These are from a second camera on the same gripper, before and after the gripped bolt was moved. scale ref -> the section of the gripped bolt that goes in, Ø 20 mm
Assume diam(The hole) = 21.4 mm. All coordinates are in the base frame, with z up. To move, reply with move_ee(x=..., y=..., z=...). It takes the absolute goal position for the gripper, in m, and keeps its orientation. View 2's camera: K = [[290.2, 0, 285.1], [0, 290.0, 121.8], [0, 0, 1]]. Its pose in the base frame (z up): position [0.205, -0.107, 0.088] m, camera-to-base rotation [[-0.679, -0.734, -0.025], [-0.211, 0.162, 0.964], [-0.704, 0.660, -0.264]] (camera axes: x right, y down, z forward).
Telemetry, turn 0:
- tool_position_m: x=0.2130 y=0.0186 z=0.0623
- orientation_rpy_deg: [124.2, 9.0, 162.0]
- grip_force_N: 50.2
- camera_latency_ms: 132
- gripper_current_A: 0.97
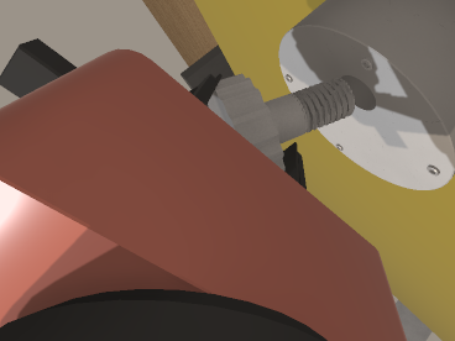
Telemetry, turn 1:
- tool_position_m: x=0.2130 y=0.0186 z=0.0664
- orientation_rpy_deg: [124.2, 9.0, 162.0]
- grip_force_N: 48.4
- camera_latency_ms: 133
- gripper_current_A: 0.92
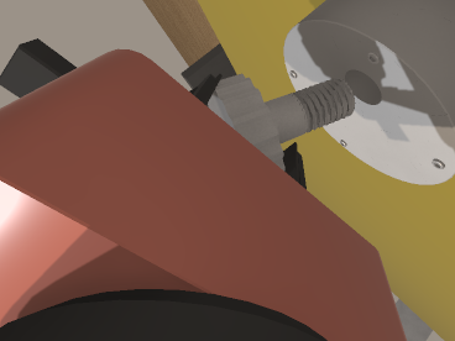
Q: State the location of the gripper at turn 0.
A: x=0.2130 y=0.0186 z=0.0623

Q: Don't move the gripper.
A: move_ee(x=0.2130, y=0.0186, z=0.0664)
